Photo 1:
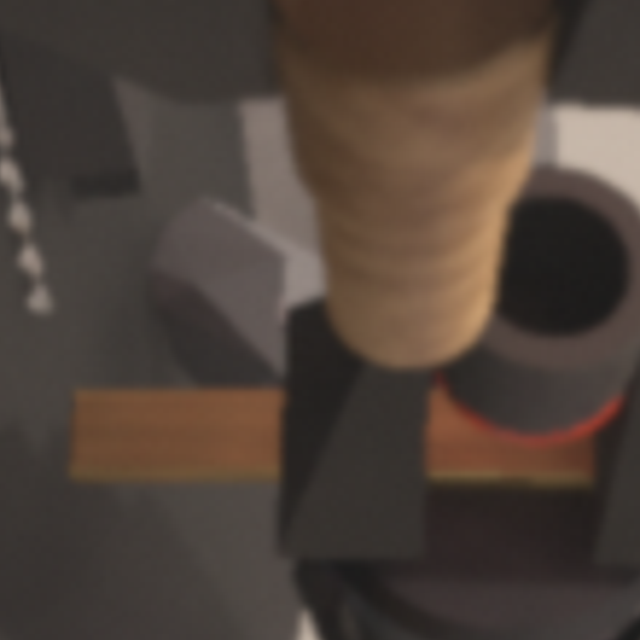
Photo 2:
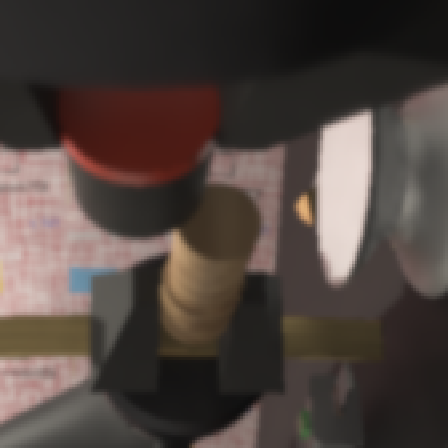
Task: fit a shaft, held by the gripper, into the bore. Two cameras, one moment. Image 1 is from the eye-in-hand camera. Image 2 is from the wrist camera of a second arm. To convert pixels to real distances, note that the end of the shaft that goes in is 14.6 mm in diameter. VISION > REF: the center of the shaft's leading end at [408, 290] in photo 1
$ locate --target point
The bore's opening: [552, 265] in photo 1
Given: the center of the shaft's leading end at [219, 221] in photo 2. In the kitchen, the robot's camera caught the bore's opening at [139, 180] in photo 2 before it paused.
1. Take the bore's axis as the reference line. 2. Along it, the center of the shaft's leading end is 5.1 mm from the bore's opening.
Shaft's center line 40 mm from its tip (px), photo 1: [411, 77]
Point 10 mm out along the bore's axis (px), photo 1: [563, 222]
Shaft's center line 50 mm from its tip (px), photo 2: [196, 304]
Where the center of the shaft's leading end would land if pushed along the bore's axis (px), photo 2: [222, 209]
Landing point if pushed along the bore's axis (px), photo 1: [407, 310]
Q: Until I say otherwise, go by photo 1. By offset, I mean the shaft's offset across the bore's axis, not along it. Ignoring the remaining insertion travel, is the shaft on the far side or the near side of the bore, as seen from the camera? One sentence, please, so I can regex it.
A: It is on the near side.
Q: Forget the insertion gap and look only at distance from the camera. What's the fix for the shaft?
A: Move it away from the camera.
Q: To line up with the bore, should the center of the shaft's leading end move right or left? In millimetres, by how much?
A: Right, 12.6 mm
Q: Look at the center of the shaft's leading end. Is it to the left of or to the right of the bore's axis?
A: Left
